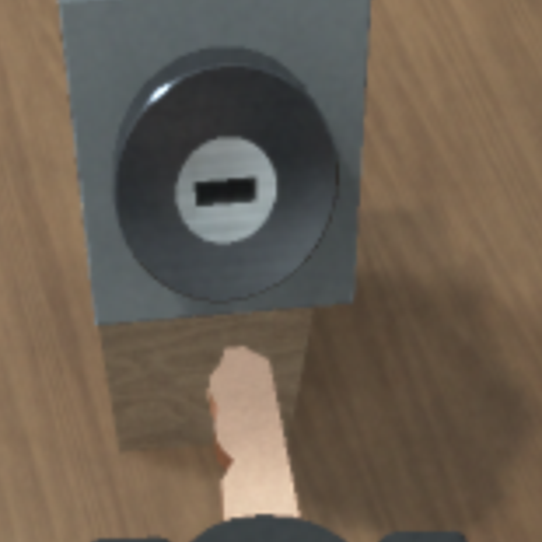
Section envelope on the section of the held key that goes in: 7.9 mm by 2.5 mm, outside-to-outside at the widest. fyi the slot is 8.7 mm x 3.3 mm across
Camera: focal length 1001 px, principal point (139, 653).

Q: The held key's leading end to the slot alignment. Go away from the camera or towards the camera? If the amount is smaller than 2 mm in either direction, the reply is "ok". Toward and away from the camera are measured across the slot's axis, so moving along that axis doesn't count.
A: towards
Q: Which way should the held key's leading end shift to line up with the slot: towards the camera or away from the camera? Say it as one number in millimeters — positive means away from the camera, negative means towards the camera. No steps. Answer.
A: -10.4
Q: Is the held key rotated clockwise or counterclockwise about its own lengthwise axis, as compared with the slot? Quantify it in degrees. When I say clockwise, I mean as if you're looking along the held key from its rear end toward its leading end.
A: 4 deg clockwise
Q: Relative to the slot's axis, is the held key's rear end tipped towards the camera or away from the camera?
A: away
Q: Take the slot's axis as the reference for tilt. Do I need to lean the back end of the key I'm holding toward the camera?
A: Yes.
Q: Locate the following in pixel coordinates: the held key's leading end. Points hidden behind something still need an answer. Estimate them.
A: (233, 355)
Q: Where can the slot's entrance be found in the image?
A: (226, 191)
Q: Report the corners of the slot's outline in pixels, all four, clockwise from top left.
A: (194, 182), (257, 176), (257, 201), (195, 206)
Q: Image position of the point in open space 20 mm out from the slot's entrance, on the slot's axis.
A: (240, 240)
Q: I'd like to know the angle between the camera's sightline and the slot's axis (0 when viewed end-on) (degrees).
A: 17
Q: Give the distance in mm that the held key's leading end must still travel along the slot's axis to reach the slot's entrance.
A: 28.7 mm
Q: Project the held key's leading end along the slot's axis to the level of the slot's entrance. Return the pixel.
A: (215, 272)
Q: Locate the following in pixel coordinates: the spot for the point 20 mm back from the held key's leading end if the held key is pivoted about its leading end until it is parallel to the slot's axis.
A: (250, 433)
